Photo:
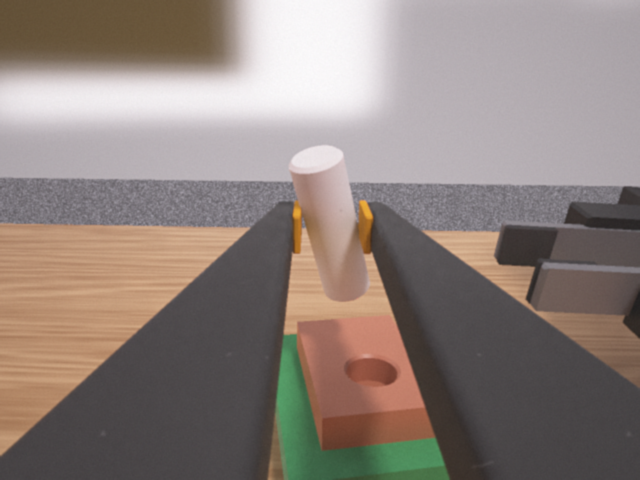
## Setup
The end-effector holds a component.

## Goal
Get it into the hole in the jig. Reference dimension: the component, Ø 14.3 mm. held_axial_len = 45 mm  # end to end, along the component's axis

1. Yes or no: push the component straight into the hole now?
No. Tilt the component's rear end 11.6° right and 16.4° away from the camera, pivoting on its bottom. Shift the component 0.008 m right and 0.012 m towards the camera. Then slide it straight in.
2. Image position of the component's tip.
(347, 288)
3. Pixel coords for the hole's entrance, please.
(372, 369)
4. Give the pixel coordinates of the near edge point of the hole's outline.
(372, 384)
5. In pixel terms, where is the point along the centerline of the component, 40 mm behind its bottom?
(318, 173)
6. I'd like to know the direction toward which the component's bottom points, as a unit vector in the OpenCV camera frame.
[0.22, 0.81, 0.55]
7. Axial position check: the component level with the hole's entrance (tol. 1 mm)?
no
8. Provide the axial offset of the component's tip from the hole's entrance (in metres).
0.020 m
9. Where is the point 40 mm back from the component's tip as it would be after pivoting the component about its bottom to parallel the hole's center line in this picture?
(351, 157)
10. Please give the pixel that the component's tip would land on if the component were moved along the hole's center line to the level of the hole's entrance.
(345, 345)
